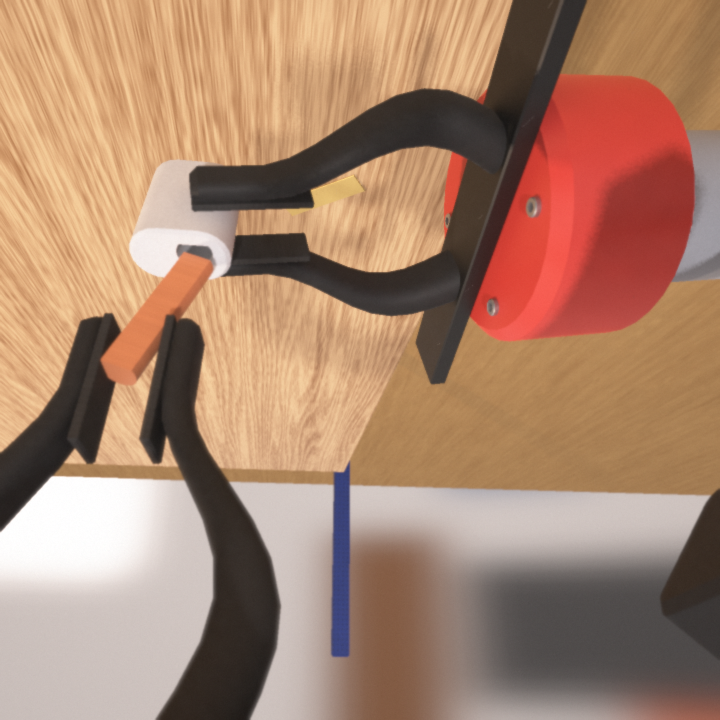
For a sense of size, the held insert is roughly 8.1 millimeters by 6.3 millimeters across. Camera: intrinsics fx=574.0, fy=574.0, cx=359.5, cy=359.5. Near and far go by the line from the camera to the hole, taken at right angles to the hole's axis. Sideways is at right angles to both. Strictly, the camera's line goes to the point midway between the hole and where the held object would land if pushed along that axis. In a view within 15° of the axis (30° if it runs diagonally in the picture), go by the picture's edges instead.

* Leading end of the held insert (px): (197, 263)
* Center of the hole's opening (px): (194, 253)
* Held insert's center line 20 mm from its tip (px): (155, 320)
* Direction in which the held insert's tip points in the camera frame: [0.28, -0.72, 0.63]
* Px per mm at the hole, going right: 4.4
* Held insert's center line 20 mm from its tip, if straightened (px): (184, 324)
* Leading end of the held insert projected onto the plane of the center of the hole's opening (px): (199, 257)

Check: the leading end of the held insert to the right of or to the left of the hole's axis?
Right

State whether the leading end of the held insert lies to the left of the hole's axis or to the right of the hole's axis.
Right

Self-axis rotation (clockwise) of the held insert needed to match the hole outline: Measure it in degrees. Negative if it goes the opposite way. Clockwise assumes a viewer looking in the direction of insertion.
-3

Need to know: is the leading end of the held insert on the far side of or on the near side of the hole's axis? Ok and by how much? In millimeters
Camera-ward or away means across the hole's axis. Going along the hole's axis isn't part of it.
0.7 mm to the far side

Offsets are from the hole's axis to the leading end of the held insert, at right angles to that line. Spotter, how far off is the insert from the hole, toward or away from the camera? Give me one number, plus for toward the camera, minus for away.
-0.7 mm

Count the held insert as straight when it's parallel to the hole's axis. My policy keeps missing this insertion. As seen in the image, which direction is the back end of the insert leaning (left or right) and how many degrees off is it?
Left, 17 degrees

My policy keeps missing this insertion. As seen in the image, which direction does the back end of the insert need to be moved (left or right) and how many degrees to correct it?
Right, 17 degrees
